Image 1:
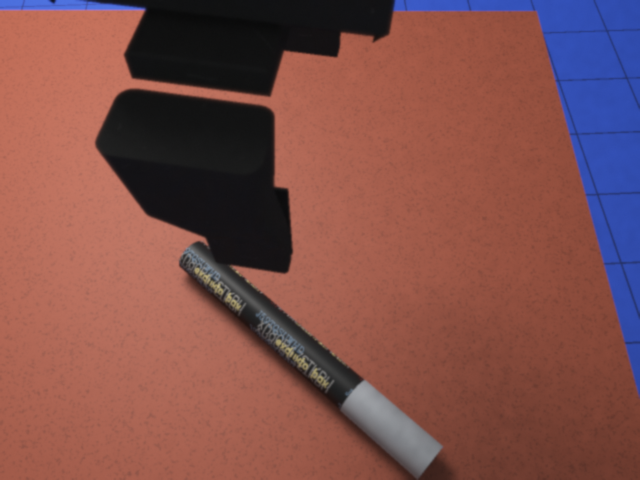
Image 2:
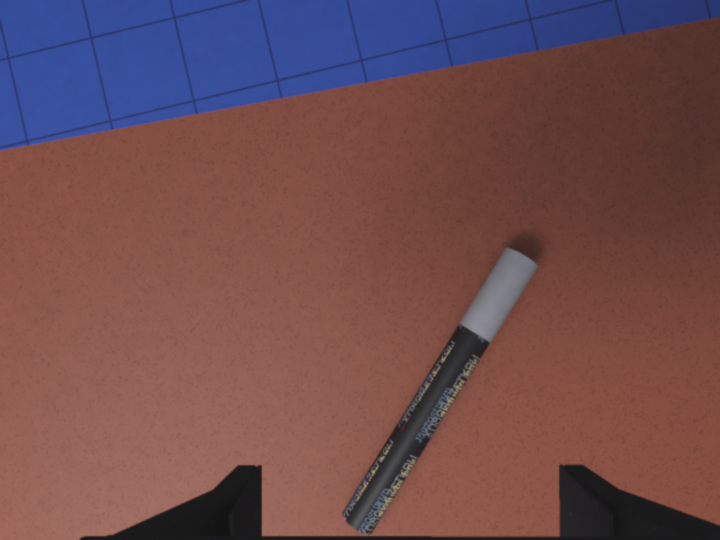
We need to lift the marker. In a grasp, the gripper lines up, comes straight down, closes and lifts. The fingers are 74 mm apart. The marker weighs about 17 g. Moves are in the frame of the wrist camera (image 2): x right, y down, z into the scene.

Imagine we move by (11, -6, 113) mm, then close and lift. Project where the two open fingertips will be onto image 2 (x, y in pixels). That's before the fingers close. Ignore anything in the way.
(331, 386) and (495, 386)

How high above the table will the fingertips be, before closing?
7 mm

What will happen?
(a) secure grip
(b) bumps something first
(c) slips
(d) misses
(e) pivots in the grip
a

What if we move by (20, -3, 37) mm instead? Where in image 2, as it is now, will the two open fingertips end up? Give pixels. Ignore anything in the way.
(346, 446) and (581, 445)
